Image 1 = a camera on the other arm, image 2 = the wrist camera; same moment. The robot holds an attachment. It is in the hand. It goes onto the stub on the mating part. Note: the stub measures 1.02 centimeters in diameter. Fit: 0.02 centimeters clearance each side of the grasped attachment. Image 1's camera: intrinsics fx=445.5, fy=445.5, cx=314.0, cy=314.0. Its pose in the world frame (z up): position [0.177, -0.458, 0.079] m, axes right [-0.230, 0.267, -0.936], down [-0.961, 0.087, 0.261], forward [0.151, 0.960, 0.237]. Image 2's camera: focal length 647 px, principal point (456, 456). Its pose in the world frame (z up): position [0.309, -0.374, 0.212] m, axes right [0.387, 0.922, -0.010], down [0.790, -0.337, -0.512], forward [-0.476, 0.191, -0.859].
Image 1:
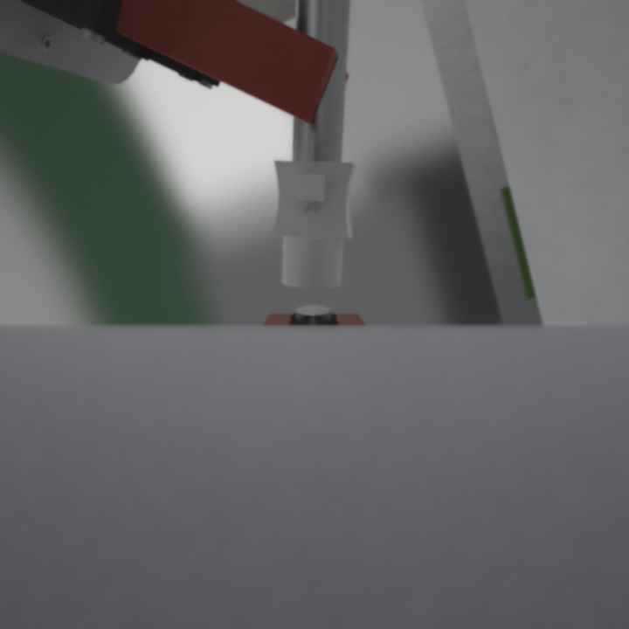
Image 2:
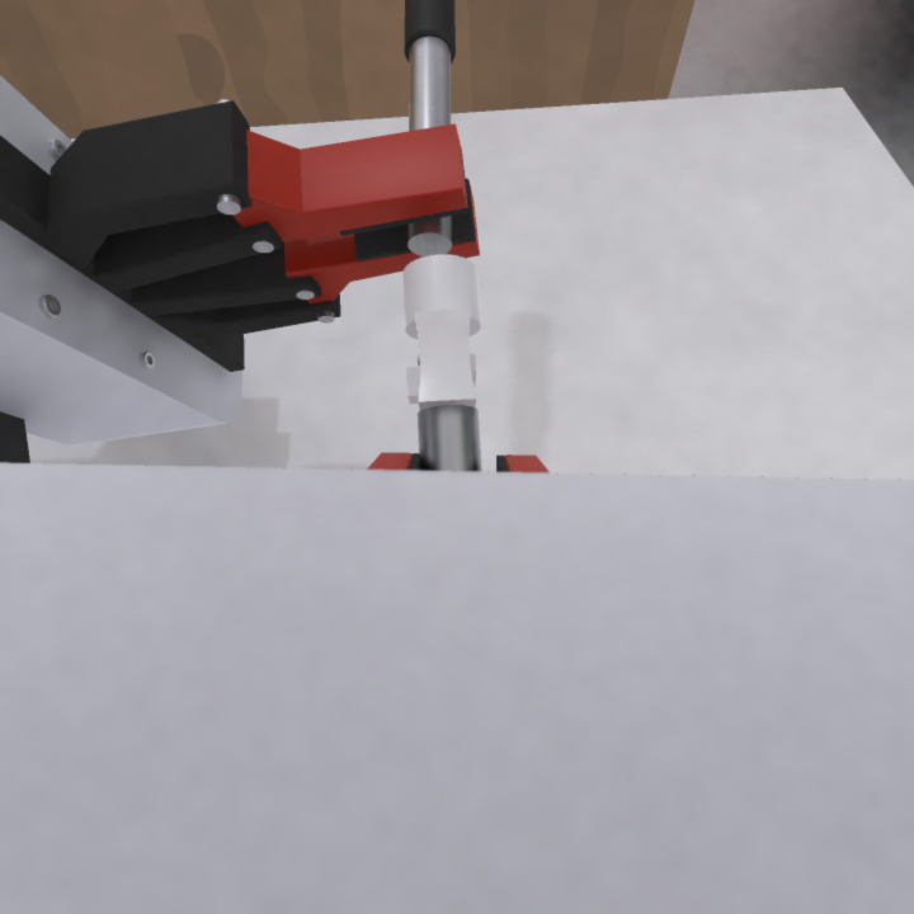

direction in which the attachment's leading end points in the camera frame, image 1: [-0.04, 0.97, 0.25]
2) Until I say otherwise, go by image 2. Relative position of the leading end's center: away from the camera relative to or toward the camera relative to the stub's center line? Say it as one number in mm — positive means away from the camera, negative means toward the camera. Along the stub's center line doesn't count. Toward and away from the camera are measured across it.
-0.9
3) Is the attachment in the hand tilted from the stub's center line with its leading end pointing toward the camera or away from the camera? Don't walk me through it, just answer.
toward
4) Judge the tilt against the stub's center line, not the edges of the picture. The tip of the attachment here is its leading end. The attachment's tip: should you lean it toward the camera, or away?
away
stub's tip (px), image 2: (429, 245)
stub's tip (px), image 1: (313, 310)
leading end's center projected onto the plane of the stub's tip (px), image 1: (311, 307)
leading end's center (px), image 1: (311, 283)
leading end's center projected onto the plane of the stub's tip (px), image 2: (439, 243)
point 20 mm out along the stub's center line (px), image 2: (430, 326)
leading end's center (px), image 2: (440, 271)
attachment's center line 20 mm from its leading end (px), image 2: (444, 356)
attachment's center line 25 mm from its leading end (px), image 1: (315, 193)
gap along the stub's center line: 7.2 mm
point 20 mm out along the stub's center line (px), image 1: (312, 239)
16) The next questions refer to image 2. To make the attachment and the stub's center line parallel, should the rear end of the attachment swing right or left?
left
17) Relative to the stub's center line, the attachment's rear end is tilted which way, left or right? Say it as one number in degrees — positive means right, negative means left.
+3
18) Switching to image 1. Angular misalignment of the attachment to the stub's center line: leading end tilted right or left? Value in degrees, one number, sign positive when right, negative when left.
-3
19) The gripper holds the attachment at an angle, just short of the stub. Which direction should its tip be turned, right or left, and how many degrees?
Right, 3 degrees
